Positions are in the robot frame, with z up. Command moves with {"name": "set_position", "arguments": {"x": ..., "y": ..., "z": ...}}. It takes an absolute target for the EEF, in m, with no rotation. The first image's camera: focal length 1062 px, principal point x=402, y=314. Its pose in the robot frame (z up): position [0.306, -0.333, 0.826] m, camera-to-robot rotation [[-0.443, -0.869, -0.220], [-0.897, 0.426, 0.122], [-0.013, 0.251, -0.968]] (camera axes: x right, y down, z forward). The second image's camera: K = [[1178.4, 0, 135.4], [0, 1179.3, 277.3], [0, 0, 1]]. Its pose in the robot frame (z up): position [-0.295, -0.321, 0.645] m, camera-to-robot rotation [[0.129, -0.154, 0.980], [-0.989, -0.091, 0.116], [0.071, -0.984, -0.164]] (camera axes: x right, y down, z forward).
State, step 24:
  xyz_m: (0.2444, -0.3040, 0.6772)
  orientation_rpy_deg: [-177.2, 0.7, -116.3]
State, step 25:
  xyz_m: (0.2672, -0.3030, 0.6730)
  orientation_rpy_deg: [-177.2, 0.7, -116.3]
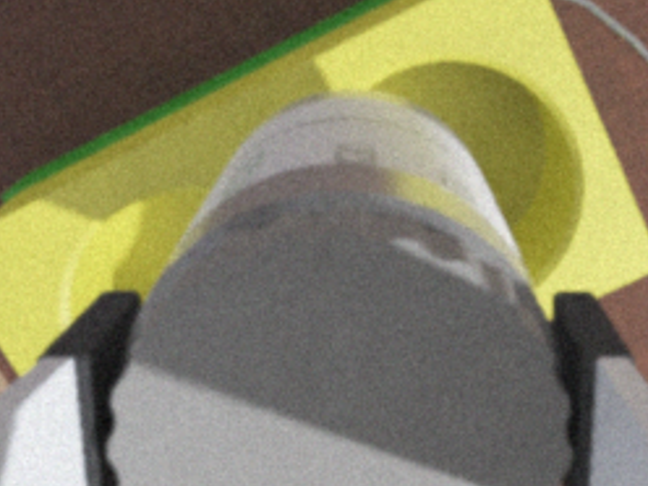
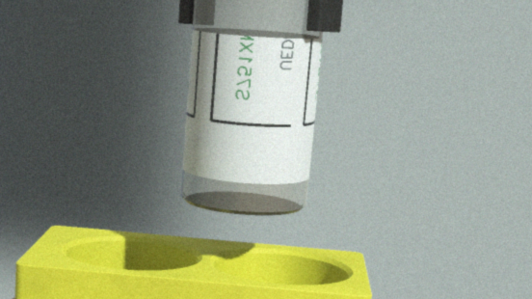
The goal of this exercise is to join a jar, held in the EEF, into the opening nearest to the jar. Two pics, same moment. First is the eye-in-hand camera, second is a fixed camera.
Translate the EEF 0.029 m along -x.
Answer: {"name": "set_position", "arguments": {"x": 0.2382, "y": -0.3030, "z": 0.6730}}
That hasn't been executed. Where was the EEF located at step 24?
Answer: (0.2444, -0.3040, 0.6772)
